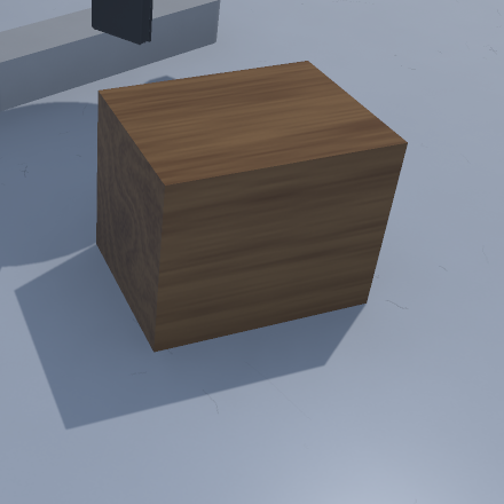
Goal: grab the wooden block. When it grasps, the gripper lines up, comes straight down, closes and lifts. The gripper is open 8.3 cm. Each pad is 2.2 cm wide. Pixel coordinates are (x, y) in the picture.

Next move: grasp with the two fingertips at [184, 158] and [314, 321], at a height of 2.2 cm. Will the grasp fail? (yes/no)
no
